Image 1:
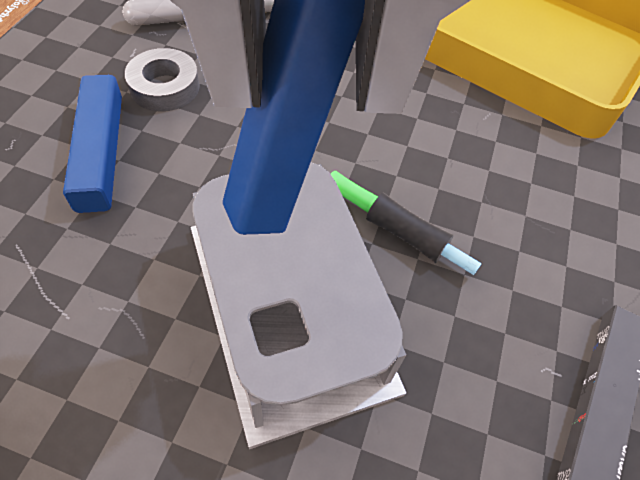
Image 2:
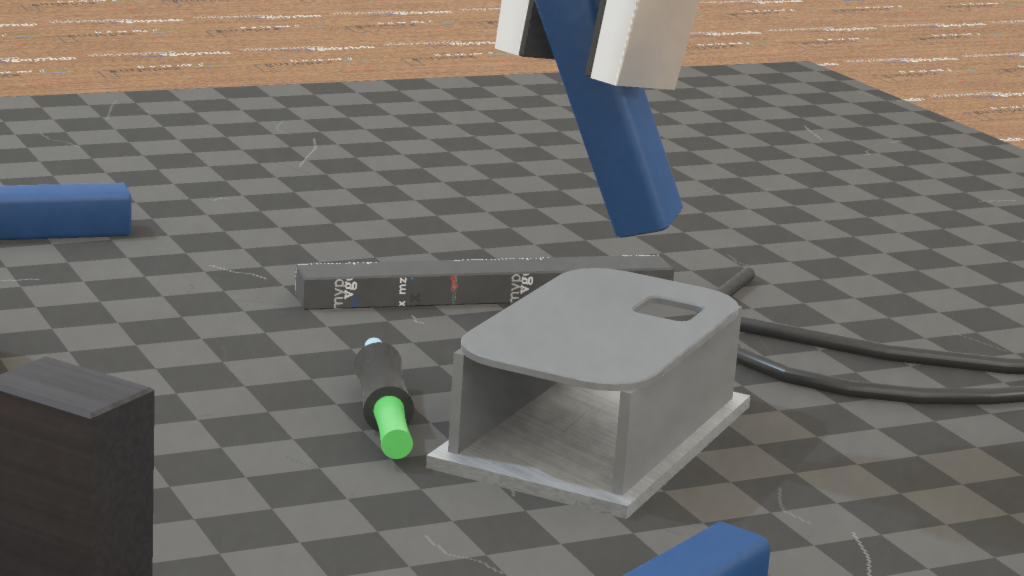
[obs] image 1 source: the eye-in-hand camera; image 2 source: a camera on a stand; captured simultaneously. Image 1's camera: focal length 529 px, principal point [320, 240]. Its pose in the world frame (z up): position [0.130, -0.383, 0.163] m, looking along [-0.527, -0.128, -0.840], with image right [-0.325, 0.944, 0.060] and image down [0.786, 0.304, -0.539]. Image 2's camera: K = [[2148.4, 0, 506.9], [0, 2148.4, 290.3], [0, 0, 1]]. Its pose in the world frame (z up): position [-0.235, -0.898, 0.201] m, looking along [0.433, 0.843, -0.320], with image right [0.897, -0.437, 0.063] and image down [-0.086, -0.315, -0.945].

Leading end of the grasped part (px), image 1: [253, 217]
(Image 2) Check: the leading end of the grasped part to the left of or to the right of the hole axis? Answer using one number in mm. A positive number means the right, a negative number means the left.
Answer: -7.0
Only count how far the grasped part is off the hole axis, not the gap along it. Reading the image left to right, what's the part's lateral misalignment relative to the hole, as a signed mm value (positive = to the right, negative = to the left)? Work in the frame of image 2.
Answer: -7.0 mm
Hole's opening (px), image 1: [278, 326]
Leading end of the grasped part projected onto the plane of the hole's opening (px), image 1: [257, 269]
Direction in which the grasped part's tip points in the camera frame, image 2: [0.33, 0.89, 0.32]
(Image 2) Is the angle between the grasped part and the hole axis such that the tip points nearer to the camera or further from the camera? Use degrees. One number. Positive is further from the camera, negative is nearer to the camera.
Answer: 4
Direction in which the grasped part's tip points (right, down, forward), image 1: [-0.31, 0.73, 0.61]
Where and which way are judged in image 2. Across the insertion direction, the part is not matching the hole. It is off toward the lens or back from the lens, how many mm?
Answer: Toward the lens, 21.1 mm.
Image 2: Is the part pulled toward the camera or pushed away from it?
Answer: pulled
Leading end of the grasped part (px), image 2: [650, 223]
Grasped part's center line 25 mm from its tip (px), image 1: [275, 145]
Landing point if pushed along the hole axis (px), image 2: [640, 330]
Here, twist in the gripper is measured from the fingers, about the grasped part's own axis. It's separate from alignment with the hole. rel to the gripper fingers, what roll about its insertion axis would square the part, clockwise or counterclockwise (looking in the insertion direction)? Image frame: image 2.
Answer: clockwise
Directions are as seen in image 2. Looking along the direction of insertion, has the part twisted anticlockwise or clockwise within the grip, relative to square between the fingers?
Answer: anticlockwise
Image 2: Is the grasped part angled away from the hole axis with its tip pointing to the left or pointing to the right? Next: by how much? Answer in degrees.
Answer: 22° right
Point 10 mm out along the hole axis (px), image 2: [671, 274]
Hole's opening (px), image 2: [668, 308]
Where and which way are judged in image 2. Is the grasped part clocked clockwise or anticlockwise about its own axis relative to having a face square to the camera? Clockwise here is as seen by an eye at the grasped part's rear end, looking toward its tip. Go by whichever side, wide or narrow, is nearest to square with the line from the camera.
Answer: Clockwise
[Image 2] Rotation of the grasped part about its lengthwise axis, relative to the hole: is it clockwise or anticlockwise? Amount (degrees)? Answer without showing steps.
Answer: 2° anticlockwise
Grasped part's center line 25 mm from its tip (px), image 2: [621, 138]
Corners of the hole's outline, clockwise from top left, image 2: [630, 310], [652, 294], [706, 306], [684, 322]
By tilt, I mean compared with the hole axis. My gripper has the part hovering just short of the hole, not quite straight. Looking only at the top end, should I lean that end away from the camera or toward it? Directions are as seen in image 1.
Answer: Toward the camera.
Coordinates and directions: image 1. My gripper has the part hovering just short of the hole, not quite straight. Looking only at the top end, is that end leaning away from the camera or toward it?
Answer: Away from the camera.
